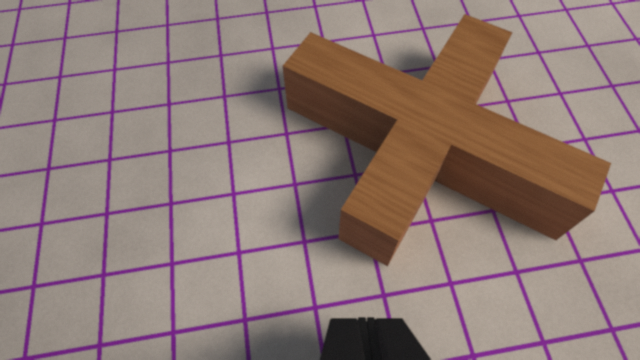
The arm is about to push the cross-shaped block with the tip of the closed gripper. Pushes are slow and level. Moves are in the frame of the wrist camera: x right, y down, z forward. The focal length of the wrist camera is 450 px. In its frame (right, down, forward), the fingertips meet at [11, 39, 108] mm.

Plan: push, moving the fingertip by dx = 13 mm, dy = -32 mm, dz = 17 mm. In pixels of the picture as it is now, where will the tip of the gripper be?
[407, 206]

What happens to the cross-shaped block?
It slides along with almost no turn.
